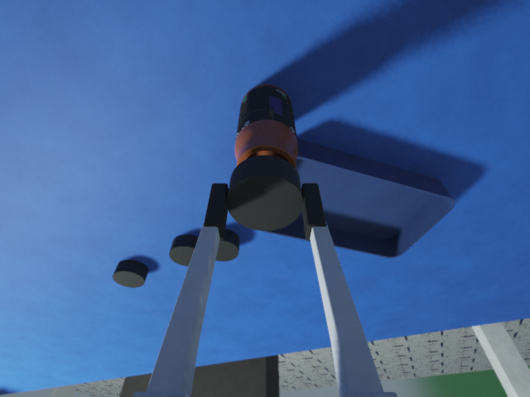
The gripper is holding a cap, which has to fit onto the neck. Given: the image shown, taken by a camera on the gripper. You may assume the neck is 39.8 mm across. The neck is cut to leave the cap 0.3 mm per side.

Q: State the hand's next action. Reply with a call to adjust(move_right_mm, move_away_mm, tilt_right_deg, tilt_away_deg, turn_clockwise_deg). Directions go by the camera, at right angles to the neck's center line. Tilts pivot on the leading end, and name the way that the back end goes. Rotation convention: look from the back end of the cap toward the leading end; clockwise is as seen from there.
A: adjust(0.8, -2.3, 0, 1, 0)
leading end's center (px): (265, 184)
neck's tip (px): (266, 171)
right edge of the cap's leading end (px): (300, 184)
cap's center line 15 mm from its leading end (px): (264, 200)
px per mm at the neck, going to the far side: 1.2
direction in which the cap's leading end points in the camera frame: [0.01, -0.67, 0.74]
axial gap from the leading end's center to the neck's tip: 10 mm
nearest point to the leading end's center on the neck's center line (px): (266, 181)
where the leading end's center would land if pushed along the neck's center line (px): (265, 174)
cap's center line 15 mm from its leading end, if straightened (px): (265, 200)
